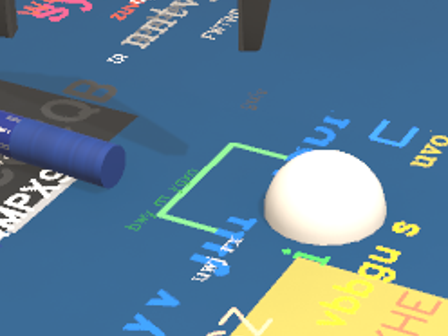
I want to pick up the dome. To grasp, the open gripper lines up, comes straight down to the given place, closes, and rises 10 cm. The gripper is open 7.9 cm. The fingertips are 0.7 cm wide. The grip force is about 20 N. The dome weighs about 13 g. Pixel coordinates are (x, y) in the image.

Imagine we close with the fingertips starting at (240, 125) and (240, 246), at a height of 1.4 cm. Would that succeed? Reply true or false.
false
